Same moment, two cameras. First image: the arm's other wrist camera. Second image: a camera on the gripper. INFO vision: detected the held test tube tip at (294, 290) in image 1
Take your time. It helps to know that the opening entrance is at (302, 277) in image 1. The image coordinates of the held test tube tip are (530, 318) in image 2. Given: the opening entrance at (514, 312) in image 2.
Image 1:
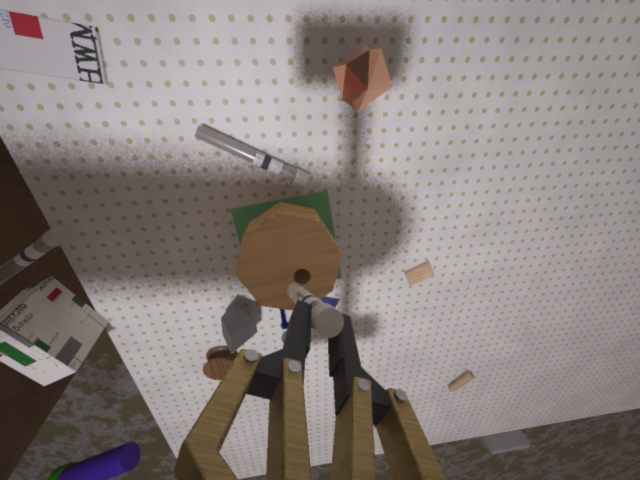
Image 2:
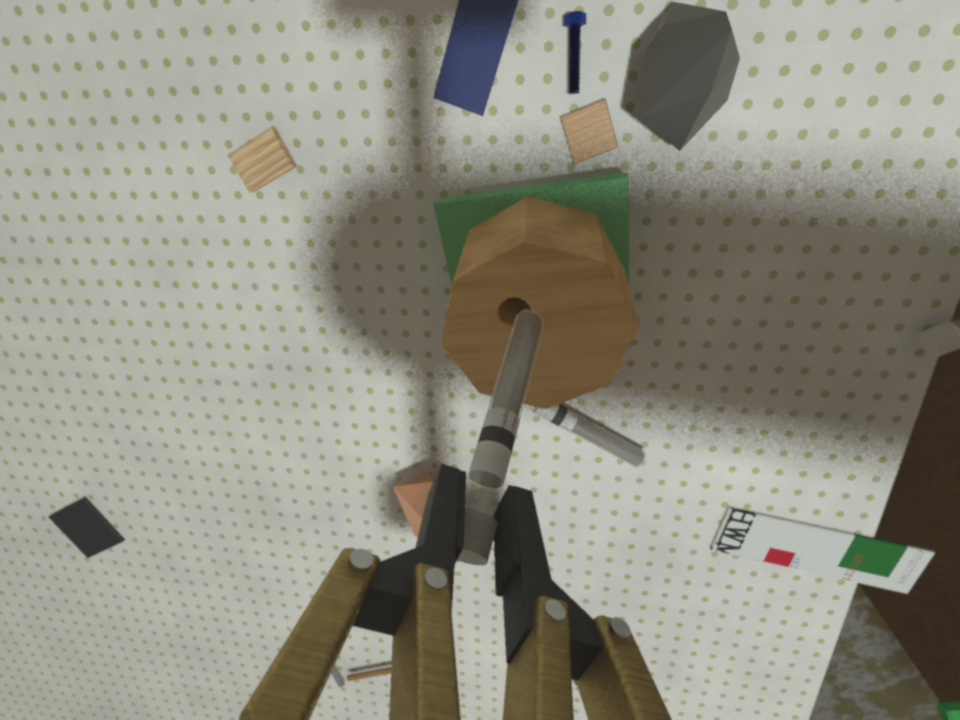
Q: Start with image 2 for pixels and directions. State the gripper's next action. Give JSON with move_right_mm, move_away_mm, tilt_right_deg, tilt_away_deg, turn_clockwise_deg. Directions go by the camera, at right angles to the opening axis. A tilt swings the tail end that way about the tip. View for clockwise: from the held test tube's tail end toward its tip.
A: {"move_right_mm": -6.2, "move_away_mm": 4.8, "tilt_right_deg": 9, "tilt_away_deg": -16, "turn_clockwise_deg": 0}
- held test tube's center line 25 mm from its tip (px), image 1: (301, 296)
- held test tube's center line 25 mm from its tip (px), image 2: (515, 373)
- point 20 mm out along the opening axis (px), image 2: (511, 341)
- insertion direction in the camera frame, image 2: [0.11, -0.59, 0.80]
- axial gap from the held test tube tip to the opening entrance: 11.6 mm
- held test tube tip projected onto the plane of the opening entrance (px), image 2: (531, 302)
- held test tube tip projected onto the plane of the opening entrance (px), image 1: (293, 283)
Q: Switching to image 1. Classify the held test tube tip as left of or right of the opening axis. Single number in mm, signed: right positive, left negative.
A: -6.5
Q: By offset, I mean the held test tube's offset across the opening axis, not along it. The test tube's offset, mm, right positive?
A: -6.5 mm
